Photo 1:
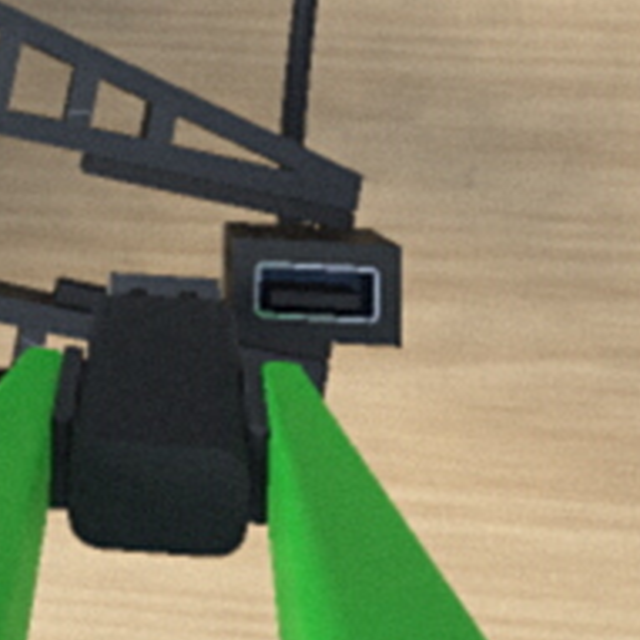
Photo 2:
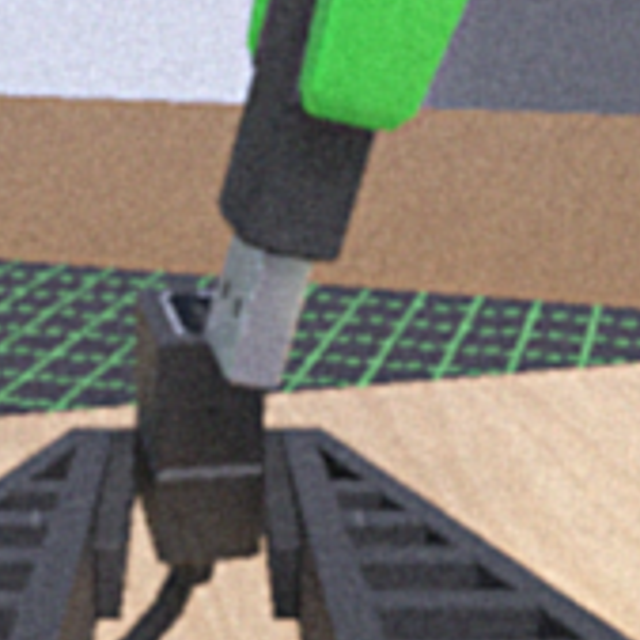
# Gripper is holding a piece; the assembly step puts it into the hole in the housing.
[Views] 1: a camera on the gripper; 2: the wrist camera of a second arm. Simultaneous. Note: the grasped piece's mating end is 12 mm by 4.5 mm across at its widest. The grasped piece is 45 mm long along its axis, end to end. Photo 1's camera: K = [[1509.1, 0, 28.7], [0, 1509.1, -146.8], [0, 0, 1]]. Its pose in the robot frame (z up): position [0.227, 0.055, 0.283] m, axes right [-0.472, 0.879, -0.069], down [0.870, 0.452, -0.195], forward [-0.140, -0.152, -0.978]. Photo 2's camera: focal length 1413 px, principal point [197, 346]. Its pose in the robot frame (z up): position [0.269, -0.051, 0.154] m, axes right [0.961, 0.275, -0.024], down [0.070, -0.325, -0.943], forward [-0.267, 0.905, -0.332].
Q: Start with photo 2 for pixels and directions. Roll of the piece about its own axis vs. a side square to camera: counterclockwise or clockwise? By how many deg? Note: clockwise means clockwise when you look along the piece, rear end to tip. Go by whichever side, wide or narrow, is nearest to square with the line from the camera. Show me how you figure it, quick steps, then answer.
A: Across its tip, its midline runs from [215, 357] to [262, 366]
Square to the camera, that would run from [215, 354] to [263, 368]
So it's rolled about 16° counterclockwise
Answer: Counterclockwise, 16°
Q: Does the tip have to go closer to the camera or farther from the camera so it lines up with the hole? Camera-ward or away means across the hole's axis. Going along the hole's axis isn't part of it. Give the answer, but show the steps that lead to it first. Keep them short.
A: Tip at [239, 361], hole at [197, 312]
Gap along the axis ≈ 0.7 mm
Pushed straight in, it lands at [238, 369]
Its miss has a component of 55.3 px closer to the camera
Scale that way ≈ 3.43 px/mm
Offset = 55.3 / 3.43 = 16.1 mm
Answer: Farther
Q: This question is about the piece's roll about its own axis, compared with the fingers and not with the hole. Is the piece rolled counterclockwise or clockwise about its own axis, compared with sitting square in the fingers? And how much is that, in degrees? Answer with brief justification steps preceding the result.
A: Across its tip, its midline runs from [215, 357] to [262, 366]
Square in the fingers, that would run from [215, 357] to [262, 366]
So it's rolled about 0°
Answer: 0°
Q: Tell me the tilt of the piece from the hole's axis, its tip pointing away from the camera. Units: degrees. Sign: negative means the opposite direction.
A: -2
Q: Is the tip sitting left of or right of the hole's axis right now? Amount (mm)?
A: Right, 4.1 mm
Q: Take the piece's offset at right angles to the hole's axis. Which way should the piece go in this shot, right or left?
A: It should go left.
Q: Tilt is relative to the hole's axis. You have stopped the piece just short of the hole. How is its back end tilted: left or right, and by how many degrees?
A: Right, 14°
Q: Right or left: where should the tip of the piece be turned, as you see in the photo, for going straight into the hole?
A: right
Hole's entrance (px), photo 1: [316, 292]
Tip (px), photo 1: [164, 294]
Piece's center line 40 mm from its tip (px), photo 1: [158, 471]
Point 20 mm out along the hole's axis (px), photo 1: [339, 318]
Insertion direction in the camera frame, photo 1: [0.08, 0.16, 0.98]
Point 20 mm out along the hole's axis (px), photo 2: [200, 115]
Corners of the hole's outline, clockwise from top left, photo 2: [163, 295], [211, 293], [234, 331], [182, 333]
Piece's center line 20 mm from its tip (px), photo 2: [299, 147]
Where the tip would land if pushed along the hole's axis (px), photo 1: [163, 293]
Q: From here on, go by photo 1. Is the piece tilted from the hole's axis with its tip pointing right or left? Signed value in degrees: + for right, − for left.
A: 1
